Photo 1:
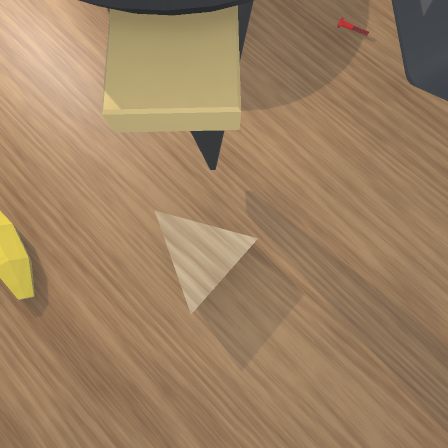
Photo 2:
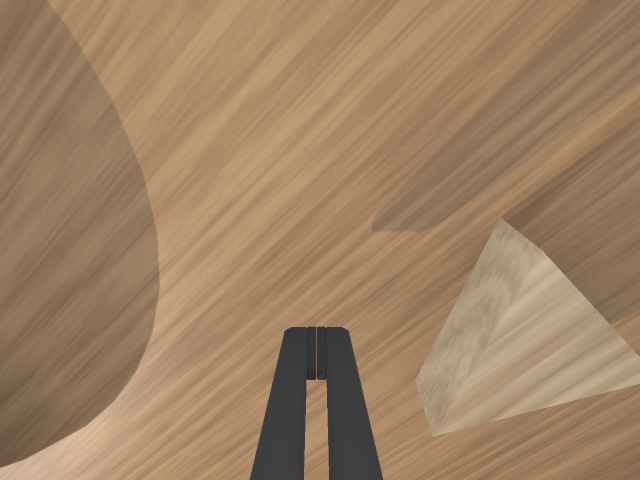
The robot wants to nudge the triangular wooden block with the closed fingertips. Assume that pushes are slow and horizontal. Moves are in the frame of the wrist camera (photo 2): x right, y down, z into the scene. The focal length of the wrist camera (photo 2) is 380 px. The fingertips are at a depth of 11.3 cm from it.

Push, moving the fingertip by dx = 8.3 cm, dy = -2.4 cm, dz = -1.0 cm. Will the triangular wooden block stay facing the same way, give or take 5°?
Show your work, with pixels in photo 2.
The push goes from (316, 331) to (621, 253).
In photo 2, it goes mostly right.
The center of mass is at (521, 336). Projected to the push's height, it's at (533, 352).
The push's line passes above the center of mass.
Pushing right, above the center of mass, turns it clockwise.
Answer: No

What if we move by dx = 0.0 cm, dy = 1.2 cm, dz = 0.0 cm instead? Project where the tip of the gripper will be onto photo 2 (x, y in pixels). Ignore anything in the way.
(316, 371)

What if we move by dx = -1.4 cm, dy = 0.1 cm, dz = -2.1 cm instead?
(257, 354)

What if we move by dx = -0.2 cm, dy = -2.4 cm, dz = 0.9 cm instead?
(311, 249)

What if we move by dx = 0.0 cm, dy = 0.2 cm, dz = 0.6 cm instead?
(316, 333)

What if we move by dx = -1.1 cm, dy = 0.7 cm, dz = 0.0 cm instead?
(279, 356)

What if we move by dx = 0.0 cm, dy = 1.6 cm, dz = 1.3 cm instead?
(317, 369)
